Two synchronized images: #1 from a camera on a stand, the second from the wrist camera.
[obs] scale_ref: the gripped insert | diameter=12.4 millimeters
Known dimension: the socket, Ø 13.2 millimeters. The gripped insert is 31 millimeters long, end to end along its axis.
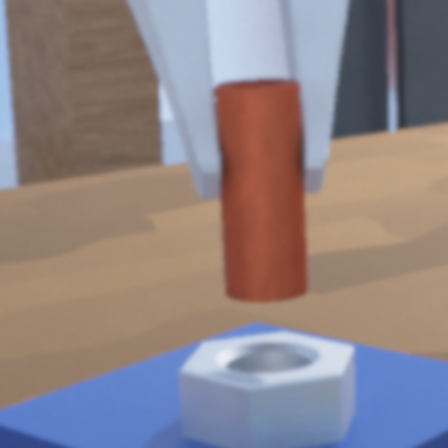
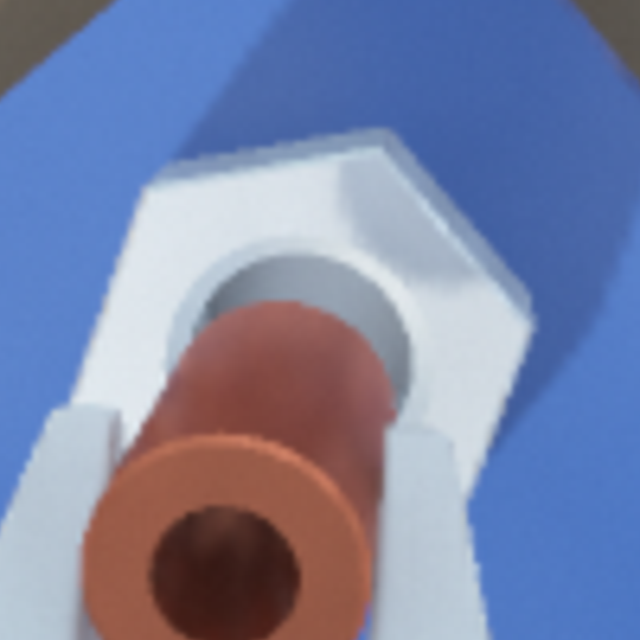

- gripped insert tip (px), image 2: (280, 412)
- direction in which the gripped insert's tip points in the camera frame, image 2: [-0.01, -0.01, 1.00]

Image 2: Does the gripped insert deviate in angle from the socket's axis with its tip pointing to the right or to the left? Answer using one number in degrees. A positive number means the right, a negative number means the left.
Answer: -1

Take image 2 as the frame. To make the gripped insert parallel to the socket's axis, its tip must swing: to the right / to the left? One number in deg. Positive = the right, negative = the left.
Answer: 1
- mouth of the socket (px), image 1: (268, 357)
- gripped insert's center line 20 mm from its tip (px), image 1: (260, 158)
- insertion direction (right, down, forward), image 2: [0.00, -0.01, 1.00]
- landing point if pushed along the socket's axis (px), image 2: (295, 373)
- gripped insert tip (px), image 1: (266, 291)
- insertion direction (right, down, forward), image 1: [0.03, 0.98, 0.21]
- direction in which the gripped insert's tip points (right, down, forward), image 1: [0.04, 0.98, 0.21]
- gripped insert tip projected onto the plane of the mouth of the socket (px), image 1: (269, 356)

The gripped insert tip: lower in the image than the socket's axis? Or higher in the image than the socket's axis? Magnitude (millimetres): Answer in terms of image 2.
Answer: lower, 0.3 mm
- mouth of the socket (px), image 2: (298, 368)
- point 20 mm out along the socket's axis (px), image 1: (263, 225)
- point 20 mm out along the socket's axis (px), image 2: (266, 451)
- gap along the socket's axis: 10.0 mm
